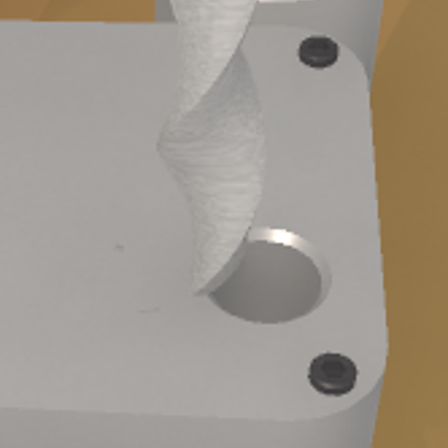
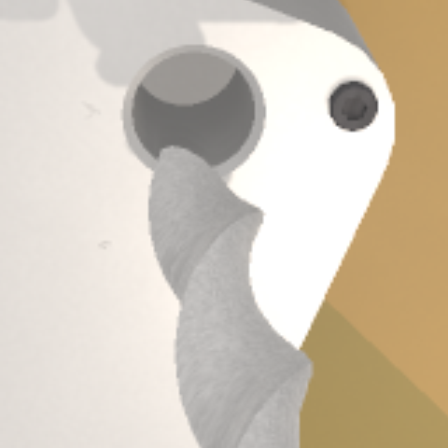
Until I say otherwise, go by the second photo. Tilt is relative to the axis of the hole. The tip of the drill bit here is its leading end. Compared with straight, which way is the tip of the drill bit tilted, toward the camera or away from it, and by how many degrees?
Toward the camera, 6°

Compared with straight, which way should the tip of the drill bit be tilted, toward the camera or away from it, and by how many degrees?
Away from the camera, 6°

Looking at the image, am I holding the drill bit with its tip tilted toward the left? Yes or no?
Yes

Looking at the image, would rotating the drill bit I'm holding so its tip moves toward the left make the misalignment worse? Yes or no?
Yes

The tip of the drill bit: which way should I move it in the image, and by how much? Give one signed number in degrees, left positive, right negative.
-3°

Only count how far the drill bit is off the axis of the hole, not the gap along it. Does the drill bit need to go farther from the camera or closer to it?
Closer to the camera, by 5 mm.
